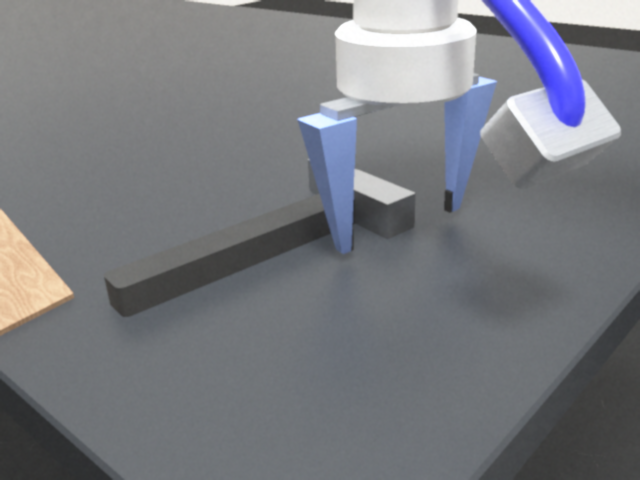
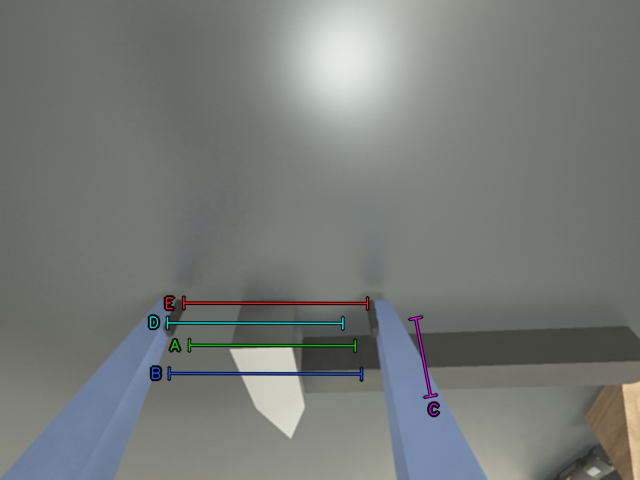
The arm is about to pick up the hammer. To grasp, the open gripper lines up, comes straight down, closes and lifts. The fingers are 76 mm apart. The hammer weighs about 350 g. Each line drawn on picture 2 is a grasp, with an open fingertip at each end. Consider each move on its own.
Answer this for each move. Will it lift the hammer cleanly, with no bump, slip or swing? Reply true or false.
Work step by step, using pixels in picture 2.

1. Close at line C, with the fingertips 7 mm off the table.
Open fingertips: [415, 318] and [430, 396]
Way in: clear.
The fingers overlap it by 11 mm from their tips.
Width at the pads: 23 mm
Once gripped, the pads press on it about 15° from head-on.
Weight: about 350 g
Center of mass: [297, 367], 62 mm horizontally from the middle of where it's gripped
That's more twist than the pads can resist.
Answer: false

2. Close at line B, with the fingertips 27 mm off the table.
Open fingertips: [169, 373] and [361, 374]
Way in: clear.
Between the pads: nothing. They close 3 mm short of it.
Answer: false
